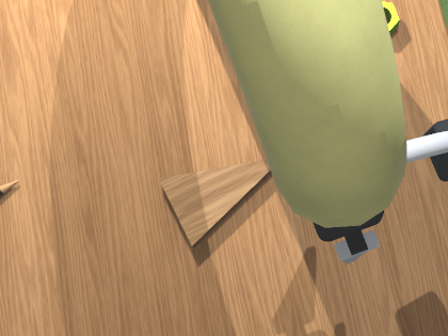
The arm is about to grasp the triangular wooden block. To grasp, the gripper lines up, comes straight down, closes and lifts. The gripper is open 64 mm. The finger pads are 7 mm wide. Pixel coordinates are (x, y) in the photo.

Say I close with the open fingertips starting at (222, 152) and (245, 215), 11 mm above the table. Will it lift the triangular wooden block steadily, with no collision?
Yes.
